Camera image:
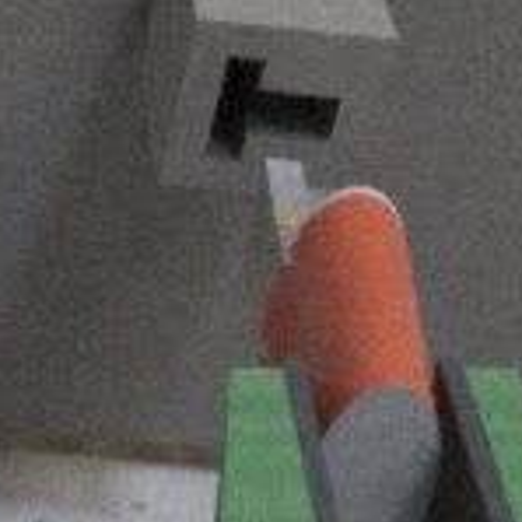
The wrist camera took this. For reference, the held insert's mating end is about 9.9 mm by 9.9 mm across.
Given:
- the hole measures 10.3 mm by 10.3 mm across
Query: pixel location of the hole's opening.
(275, 113)
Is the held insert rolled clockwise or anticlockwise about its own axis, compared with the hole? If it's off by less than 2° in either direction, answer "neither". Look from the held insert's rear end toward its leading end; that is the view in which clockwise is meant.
neither
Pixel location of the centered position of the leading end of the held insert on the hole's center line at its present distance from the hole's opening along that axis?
(286, 157)
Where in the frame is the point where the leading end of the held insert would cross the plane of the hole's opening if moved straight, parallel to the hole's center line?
(299, 160)
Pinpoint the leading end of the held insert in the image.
(310, 205)
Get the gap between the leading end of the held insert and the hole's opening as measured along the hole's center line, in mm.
6.4 mm
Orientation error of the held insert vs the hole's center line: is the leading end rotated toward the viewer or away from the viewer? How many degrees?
Away, 7°
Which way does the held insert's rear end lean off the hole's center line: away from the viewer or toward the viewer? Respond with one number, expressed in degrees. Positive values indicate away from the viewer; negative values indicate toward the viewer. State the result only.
-7
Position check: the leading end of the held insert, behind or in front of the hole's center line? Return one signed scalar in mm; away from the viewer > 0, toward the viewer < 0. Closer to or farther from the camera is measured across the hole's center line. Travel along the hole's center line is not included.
5.3
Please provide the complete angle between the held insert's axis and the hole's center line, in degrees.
7°
